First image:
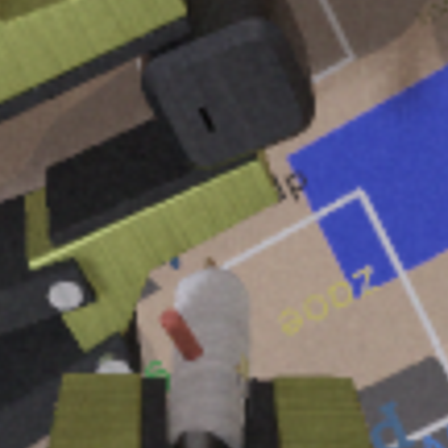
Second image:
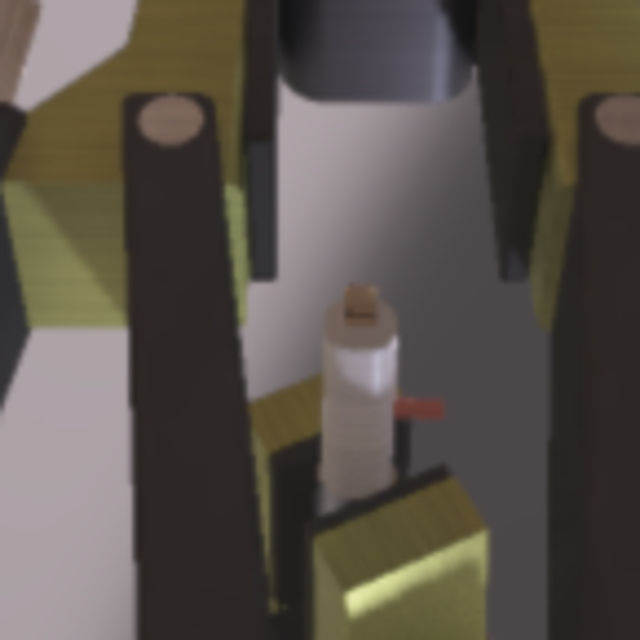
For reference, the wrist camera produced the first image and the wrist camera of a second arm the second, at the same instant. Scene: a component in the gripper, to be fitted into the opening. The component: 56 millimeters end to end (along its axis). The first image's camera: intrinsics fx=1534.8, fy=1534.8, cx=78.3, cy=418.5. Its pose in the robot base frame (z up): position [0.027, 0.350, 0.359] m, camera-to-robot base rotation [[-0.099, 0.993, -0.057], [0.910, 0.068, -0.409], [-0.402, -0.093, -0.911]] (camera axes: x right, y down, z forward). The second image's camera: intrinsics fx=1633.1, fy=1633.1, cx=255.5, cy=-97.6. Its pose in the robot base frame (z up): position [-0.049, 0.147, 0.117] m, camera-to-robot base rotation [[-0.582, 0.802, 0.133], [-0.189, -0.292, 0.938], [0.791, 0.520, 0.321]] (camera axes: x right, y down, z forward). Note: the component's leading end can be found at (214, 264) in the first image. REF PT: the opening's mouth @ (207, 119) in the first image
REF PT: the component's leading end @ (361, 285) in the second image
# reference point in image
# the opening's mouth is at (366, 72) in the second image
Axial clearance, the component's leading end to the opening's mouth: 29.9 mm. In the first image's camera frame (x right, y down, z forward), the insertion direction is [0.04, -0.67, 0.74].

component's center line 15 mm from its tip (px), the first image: (211, 354)
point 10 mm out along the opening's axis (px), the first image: (209, 164)
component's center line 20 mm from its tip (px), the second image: (358, 412)
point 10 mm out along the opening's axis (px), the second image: (364, 148)
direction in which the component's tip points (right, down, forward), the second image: [-0.02, -0.84, -0.55]
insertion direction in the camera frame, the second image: [-0.02, -0.81, -0.59]
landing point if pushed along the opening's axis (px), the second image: (366, 72)
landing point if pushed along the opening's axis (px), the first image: (207, 119)

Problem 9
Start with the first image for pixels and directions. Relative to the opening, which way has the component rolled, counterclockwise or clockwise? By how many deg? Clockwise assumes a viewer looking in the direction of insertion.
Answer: Can't tell exactly from this view: somewhere between 25° clockwise and 10° counterclockwise. I'd look again from closer, or from another side.

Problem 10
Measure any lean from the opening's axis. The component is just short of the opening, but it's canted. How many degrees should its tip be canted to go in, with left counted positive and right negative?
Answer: +3°

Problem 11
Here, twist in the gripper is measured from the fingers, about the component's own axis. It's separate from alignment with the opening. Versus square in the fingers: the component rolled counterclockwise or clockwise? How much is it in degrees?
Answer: Hard to tell from this view: probably between 19° counterclockwise and 53° counterclockwise. A closer look or another angle would help.
